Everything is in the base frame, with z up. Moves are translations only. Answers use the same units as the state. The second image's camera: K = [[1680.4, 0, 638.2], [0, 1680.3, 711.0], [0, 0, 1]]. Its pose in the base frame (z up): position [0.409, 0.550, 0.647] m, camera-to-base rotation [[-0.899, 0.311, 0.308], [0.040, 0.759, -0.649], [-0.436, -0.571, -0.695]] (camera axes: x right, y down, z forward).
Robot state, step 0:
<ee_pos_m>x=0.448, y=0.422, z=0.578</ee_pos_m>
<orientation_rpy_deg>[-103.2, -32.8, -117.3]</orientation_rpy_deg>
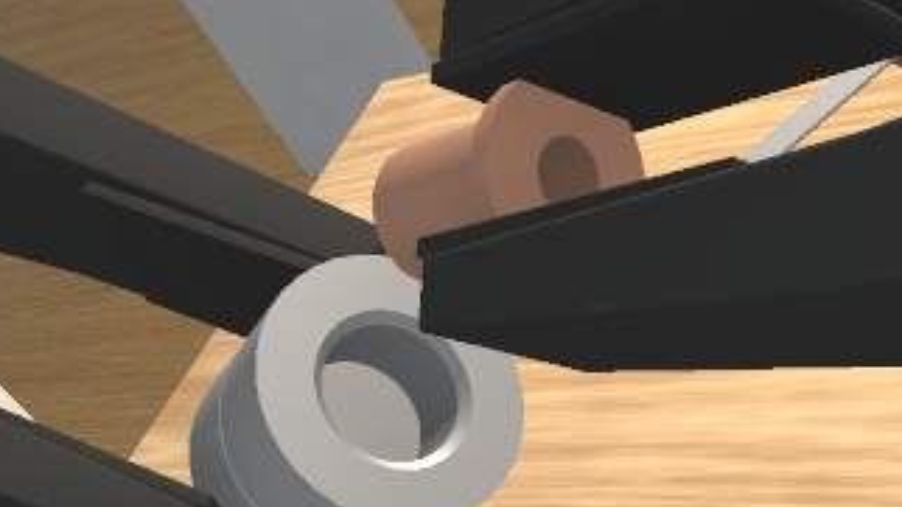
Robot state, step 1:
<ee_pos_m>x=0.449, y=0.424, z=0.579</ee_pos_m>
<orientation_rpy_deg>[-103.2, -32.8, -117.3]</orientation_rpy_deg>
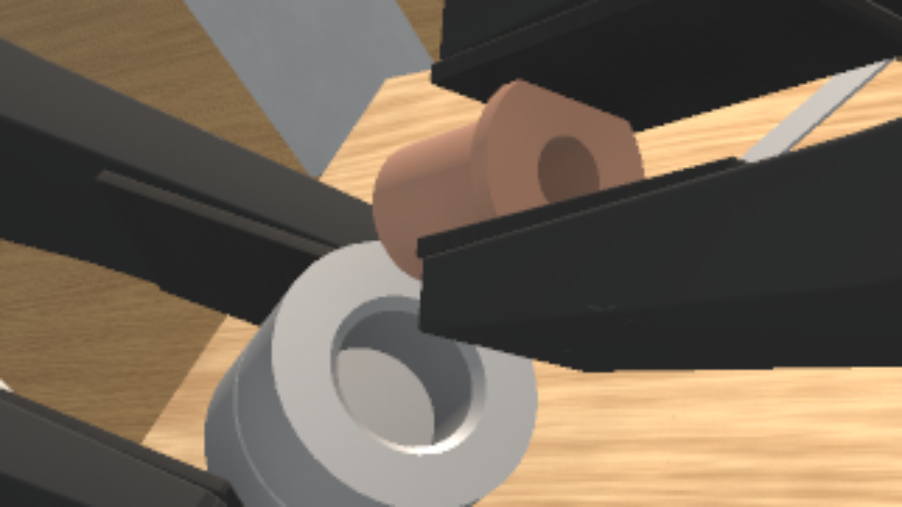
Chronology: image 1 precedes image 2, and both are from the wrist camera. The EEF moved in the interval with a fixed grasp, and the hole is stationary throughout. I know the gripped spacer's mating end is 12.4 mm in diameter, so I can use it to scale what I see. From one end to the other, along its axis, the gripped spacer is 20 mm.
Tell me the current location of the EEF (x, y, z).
x=0.449, y=0.424, z=0.579
